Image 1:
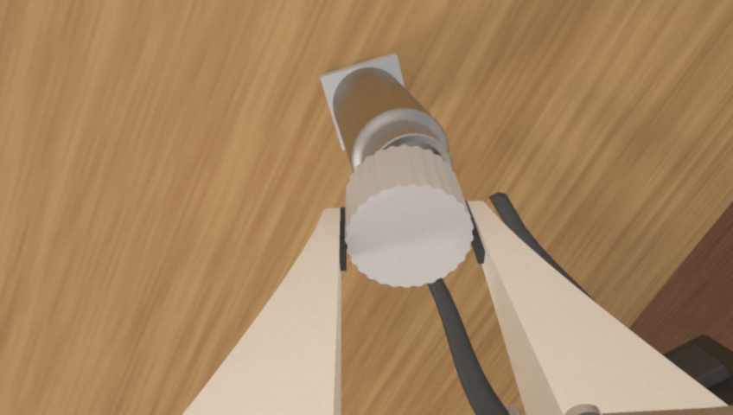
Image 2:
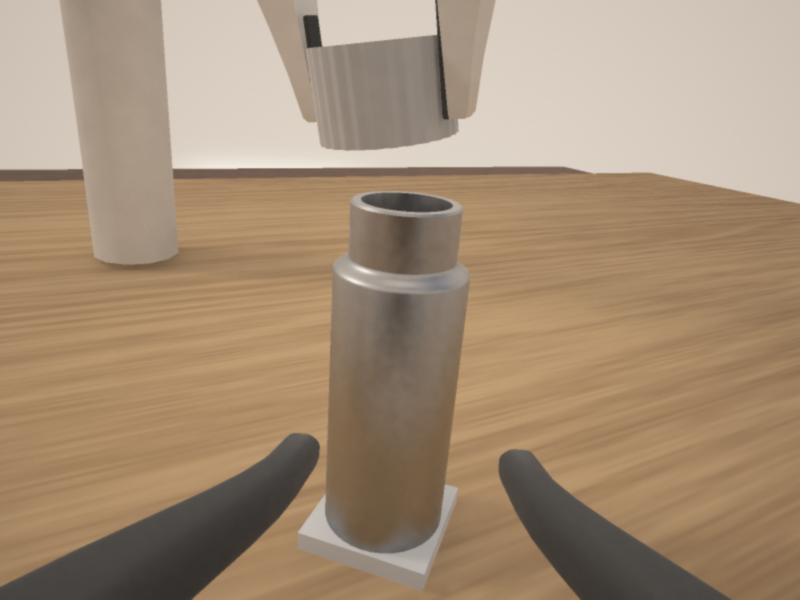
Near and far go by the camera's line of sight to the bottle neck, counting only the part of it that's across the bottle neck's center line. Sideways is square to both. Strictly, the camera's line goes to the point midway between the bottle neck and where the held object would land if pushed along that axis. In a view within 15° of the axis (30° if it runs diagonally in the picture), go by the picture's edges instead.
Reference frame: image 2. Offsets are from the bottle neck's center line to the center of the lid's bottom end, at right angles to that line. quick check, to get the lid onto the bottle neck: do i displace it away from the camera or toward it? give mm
toward the camera, 3 mm

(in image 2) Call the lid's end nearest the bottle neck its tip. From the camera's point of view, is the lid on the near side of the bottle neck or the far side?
The far side.

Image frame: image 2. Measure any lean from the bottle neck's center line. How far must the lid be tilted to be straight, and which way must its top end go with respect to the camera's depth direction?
3 degrees, top end away from the camera

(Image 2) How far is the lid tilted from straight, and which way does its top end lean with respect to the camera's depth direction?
3 degrees, top end toward the camera

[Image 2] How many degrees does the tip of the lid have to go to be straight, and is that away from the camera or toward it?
3°, toward the camera

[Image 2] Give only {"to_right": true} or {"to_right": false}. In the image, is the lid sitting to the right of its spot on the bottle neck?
{"to_right": false}

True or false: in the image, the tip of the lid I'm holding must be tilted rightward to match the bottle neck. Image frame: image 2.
False

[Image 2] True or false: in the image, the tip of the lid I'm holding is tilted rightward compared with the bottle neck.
True
